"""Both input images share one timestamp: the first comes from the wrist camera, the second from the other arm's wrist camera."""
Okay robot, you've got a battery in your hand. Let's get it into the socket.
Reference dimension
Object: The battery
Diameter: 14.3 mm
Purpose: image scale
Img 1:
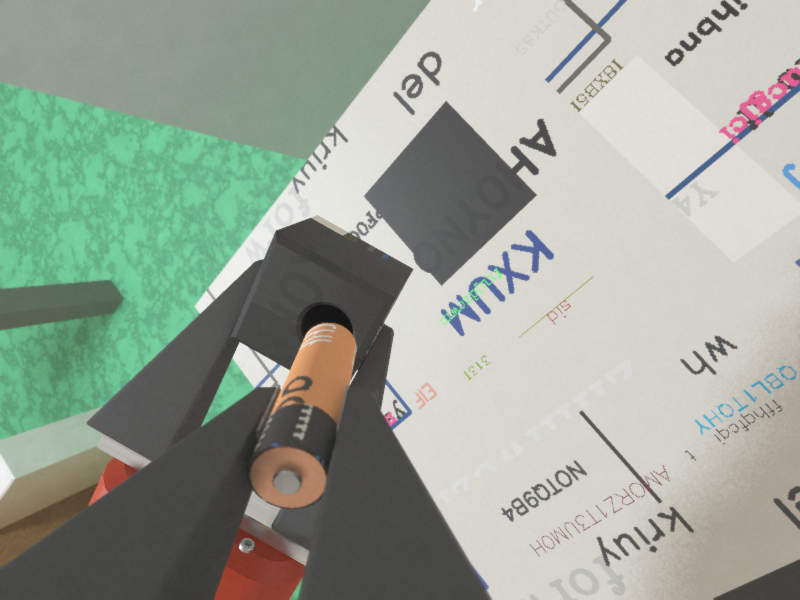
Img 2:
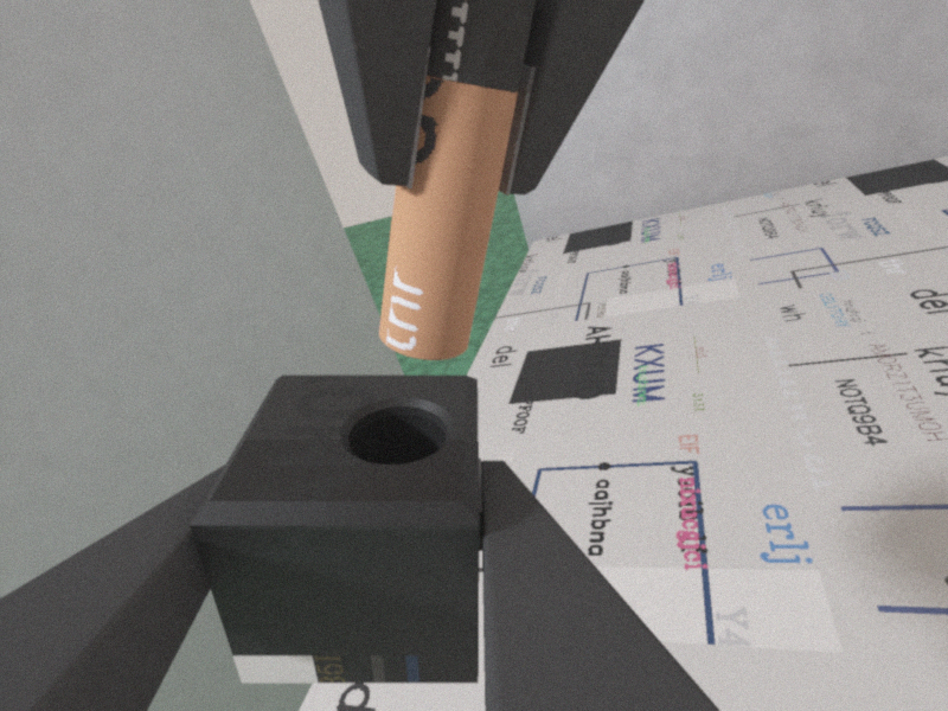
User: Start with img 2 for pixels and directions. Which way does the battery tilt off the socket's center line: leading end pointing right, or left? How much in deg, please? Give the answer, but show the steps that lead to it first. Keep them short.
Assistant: Leading end at (423, 339)
30 mm back along its center line: (453, 144)
If it were straight, that would be at (414, 141)
The difference has a component of 39.4 px right
At about 7.38 px/mm, that's 39.4 / 7.38 = 5.3 mm
Its back end leans asin(5.3 / 30) = 10° that way, so its leading end points left
Answer: 10° left
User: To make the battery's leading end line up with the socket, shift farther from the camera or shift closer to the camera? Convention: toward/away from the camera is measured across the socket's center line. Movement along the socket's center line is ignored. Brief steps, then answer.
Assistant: Img 2: leading end at (423, 339), socket at (397, 428)
Img 1: leading end at (330, 346), socket at (325, 331)
Let g be the gap along the axis, d the offset away from img 2's camera, and s the offset to the right in img 2
s ≈ 5.2 mm
In img 2 it looks 13.6 mm out along the axis: 0.81 g + 0.58 d - 0.02 s = 13.6
In img 1 it looks 2.2 mm out along the axis: 0.47 g - 0.82 d - 0.32 s = 2.2
Solving: g = 14.4 mm, d = 3.5 mm
Answer: closer
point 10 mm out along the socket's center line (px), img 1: (314, 344)
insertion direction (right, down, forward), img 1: [0.17, -0.29, 0.94]
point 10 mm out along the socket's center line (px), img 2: (393, 376)
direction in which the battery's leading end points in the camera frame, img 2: [-0.18, 0.87, 0.46]
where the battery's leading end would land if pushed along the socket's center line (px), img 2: (427, 413)
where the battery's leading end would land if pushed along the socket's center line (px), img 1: (345, 327)
